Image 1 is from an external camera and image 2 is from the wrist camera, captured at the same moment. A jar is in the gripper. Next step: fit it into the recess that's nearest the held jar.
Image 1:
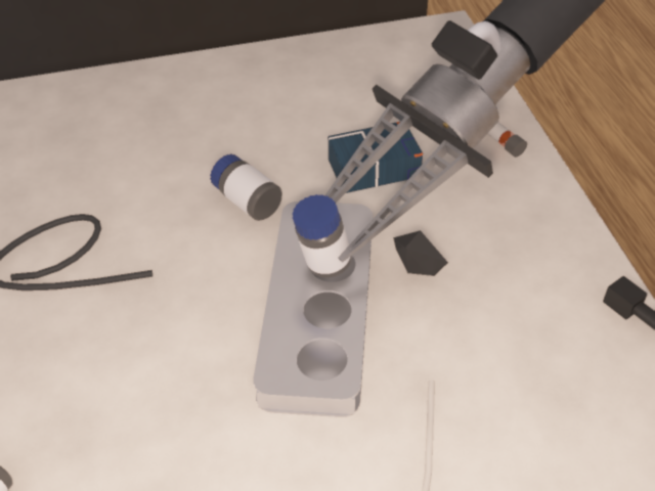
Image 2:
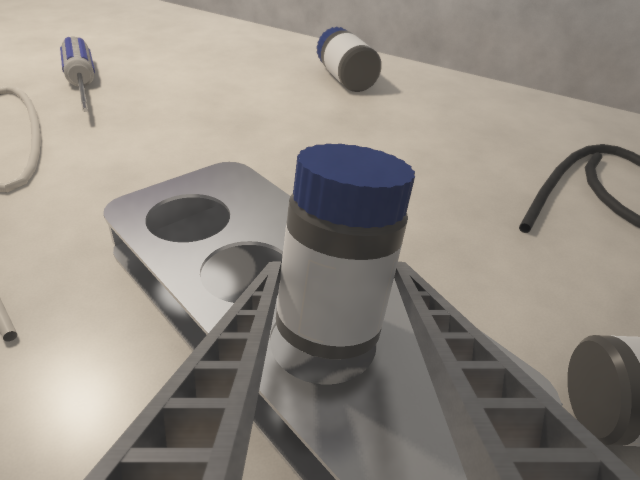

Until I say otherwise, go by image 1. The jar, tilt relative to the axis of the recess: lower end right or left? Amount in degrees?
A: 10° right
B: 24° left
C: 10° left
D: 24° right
A

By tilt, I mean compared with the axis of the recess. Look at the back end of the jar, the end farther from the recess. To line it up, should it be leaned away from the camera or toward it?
Away

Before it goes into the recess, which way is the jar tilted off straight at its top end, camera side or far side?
Camera side
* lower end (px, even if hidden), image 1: (329, 260)
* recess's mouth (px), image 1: (332, 264)
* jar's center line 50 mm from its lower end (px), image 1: (317, 220)
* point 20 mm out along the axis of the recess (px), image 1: (332, 247)
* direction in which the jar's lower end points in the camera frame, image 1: [0.19, 0.62, 0.76]
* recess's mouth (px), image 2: (323, 339)
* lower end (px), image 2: (327, 327)
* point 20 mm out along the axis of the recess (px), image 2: (327, 298)
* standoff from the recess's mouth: 0.005 m
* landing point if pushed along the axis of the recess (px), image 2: (326, 336)
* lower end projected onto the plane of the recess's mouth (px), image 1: (329, 264)

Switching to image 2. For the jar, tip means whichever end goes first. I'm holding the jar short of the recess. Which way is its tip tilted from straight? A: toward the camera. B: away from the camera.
A

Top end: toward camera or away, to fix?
toward
